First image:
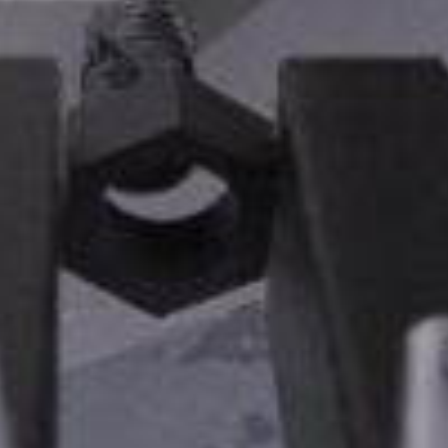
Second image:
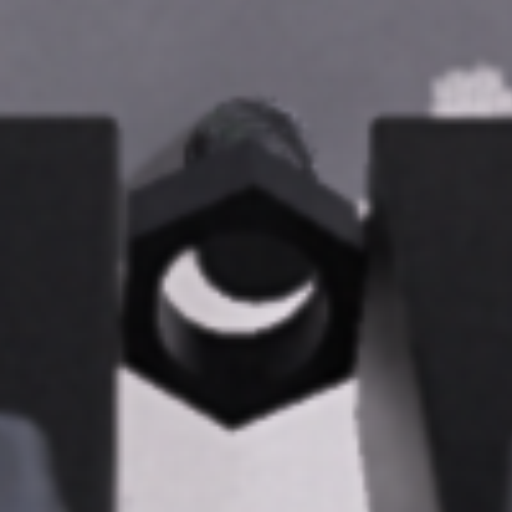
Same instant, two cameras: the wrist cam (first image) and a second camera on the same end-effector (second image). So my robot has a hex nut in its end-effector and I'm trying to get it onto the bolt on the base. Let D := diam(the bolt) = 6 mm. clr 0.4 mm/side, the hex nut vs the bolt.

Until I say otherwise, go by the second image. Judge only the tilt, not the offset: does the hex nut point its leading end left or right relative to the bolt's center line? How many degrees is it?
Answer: 0°
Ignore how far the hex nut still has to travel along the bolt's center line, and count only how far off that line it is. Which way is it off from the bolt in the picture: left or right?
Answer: Left
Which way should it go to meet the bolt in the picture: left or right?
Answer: Right
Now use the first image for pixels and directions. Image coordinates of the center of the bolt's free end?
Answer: (142, 149)
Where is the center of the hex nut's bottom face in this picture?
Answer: (164, 161)
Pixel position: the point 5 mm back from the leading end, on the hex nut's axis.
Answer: (168, 224)
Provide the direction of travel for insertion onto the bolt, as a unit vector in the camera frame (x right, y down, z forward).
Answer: [-0.01, -0.60, 0.80]
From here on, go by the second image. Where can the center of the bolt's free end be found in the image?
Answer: (260, 246)
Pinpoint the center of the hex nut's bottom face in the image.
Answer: (237, 258)
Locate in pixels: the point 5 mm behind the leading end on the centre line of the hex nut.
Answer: (242, 309)
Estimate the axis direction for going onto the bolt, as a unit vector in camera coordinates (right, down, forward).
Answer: [-0.01, -0.43, 0.90]
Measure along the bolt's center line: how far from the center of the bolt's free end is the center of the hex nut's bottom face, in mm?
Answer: 1.1 mm
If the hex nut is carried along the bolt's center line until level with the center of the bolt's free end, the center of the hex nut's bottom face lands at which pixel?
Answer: (236, 247)
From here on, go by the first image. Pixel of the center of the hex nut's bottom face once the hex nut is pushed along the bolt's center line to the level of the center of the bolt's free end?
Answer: (163, 148)
